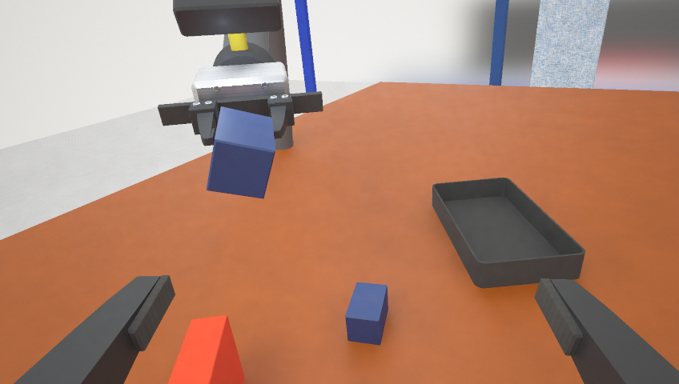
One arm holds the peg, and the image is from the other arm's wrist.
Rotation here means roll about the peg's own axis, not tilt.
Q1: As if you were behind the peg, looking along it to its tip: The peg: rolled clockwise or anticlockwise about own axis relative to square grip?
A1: anticlockwise
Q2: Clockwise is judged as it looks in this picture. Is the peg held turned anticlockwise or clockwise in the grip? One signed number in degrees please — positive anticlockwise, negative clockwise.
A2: -19
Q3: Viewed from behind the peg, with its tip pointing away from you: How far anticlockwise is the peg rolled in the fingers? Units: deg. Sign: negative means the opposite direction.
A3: 19
